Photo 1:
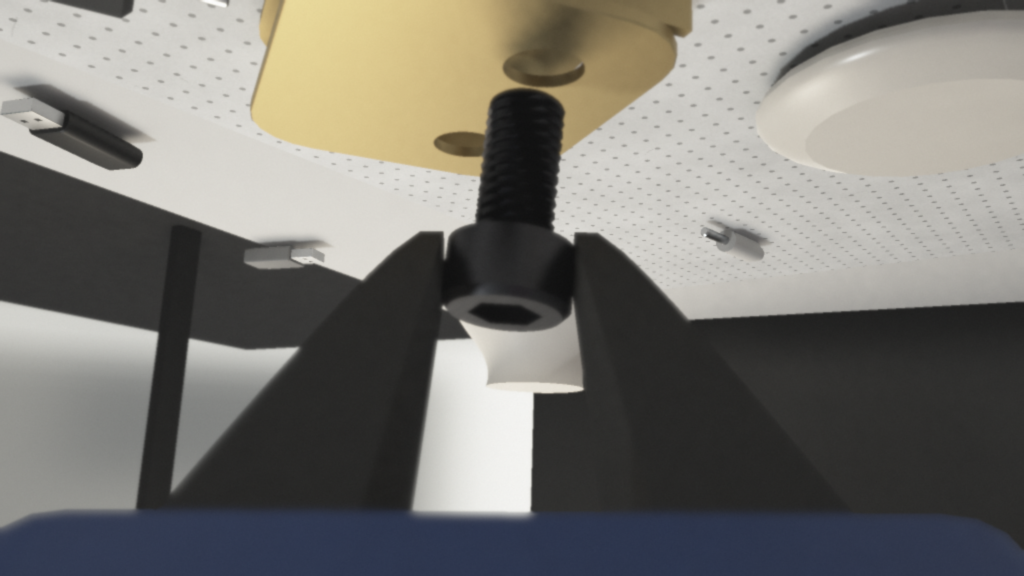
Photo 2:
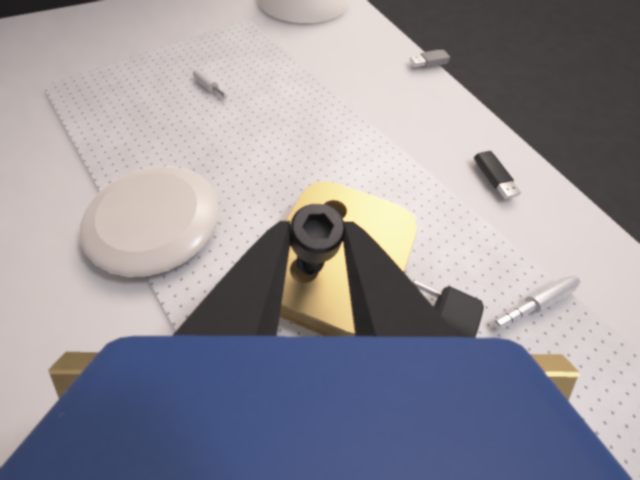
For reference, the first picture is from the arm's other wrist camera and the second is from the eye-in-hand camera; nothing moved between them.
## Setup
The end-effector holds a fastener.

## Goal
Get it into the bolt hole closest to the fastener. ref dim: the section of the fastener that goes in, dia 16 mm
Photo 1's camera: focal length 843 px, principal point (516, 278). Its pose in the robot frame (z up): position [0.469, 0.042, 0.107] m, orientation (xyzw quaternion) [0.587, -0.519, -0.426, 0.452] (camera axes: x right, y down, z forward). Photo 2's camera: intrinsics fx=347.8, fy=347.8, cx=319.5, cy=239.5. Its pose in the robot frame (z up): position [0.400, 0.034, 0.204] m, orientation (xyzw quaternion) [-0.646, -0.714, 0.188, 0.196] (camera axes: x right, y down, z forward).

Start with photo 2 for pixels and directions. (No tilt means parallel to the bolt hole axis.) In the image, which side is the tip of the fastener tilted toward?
Left
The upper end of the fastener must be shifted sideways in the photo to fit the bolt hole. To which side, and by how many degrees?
Left, 4°
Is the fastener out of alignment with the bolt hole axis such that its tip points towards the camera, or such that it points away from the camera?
away
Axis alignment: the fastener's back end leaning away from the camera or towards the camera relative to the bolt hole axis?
towards
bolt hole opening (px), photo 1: (543, 69)
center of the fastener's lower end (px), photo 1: (526, 107)
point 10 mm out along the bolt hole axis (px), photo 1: (542, 114)
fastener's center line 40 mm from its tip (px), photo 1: (507, 291)
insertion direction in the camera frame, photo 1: [0.03, -0.97, 0.23]
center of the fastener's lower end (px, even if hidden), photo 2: (310, 262)
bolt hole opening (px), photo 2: (304, 269)
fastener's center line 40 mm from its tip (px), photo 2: (317, 230)
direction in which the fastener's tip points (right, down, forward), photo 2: [-0.10, 0.41, 0.90]
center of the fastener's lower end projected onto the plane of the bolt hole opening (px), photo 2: (310, 269)
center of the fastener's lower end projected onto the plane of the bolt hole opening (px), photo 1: (528, 68)
